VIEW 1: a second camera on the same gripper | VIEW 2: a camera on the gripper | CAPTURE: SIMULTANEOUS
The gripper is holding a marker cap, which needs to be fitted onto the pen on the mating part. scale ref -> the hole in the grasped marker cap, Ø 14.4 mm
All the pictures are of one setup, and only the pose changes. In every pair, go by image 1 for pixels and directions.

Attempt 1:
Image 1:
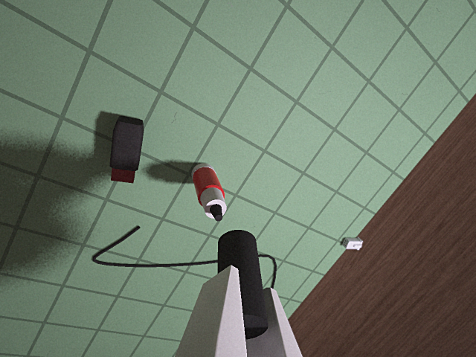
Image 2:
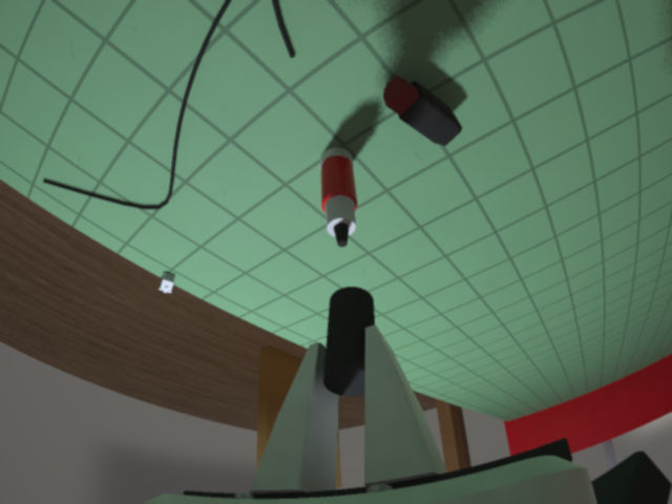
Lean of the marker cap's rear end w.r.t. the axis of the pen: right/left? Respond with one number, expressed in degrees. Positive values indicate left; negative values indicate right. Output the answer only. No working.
14
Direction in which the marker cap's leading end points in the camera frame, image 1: [-0.05, -0.58, 0.82]

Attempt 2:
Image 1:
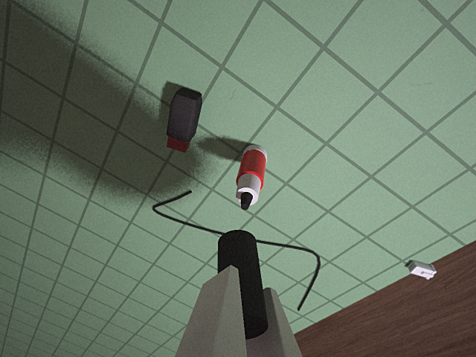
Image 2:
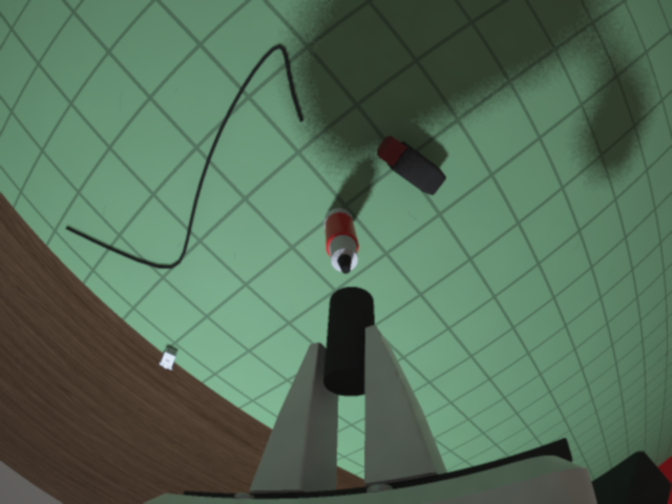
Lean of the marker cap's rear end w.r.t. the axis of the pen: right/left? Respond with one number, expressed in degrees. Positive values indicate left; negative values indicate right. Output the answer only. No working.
-12
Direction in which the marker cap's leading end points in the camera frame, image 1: [-0.05, -0.58, 0.82]

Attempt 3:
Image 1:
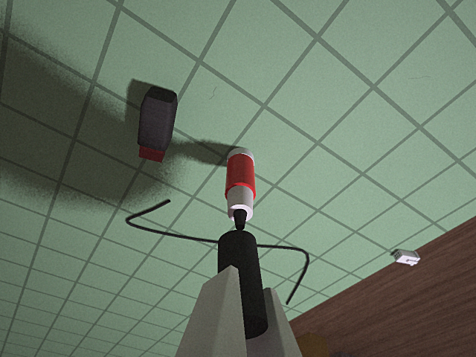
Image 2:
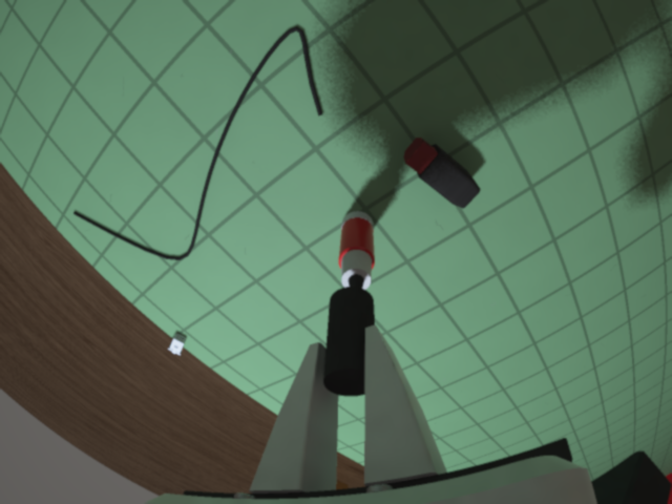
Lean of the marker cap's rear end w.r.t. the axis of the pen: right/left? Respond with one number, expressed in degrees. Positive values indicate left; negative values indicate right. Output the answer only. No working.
-4
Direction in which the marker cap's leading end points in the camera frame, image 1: [-0.05, -0.58, 0.82]

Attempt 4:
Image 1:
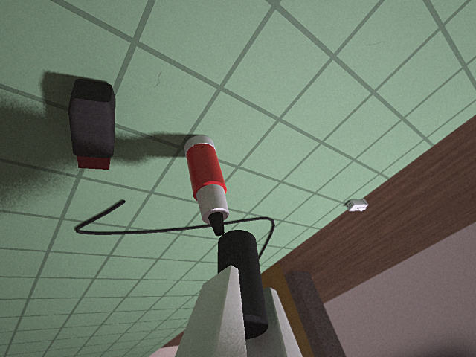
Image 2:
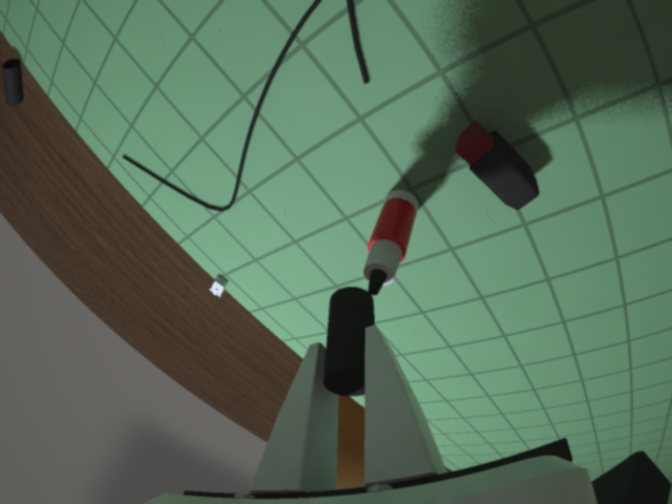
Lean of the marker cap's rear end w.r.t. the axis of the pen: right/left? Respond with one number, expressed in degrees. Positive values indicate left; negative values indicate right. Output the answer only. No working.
10
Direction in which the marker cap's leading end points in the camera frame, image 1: [-0.05, -0.58, 0.82]

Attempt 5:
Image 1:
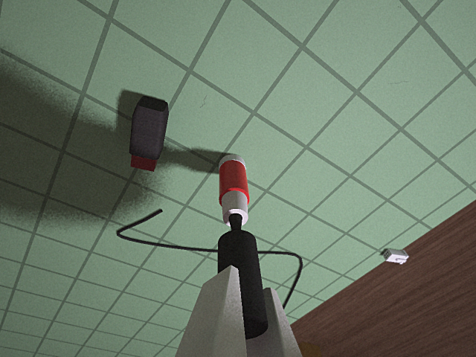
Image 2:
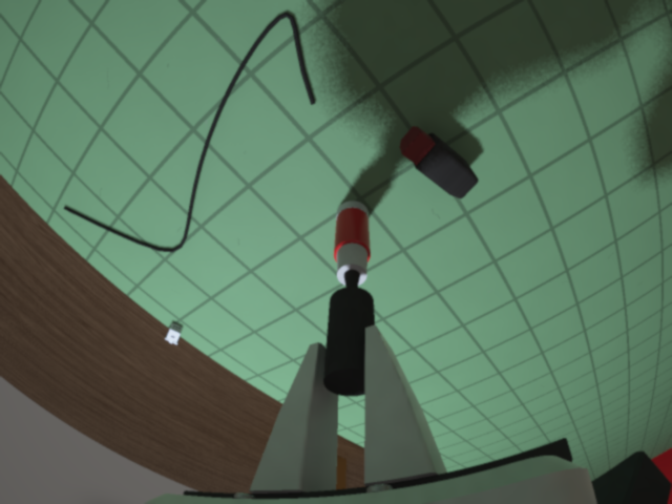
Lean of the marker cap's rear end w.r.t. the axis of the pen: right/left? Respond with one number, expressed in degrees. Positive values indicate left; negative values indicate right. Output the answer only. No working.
0
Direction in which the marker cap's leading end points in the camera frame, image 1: [-0.05, -0.58, 0.82]
